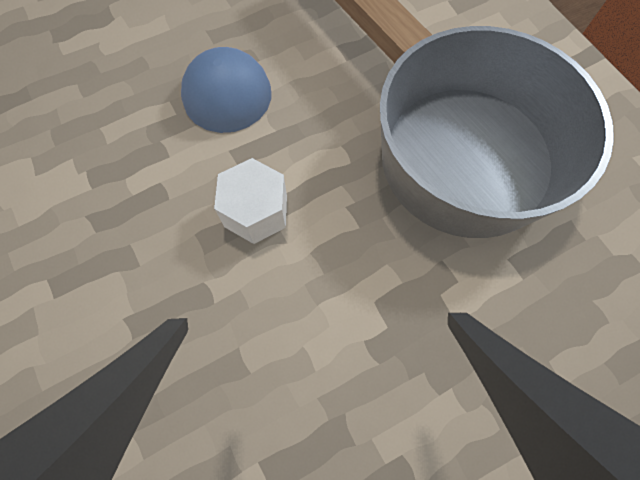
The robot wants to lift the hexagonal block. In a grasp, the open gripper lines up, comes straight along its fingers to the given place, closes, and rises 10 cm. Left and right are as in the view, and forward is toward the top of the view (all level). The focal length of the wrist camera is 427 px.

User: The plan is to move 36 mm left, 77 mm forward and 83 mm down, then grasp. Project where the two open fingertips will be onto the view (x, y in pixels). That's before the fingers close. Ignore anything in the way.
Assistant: [180, 212] and [329, 209]

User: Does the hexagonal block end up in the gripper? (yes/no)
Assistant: yes
